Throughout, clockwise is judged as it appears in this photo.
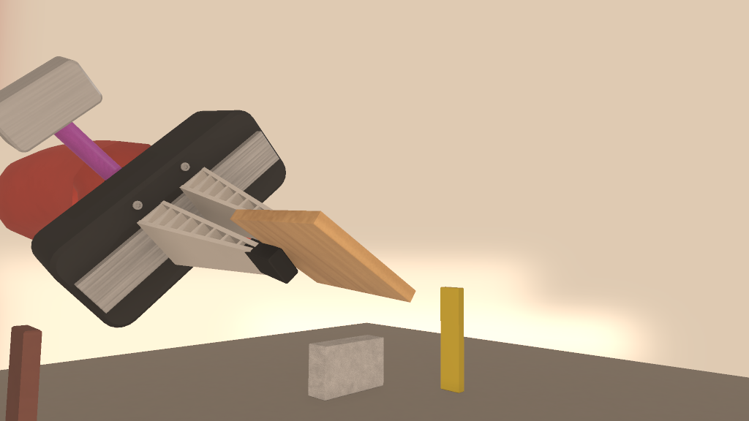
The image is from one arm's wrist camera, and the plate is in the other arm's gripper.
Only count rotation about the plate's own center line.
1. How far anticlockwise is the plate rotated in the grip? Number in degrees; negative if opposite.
13.5
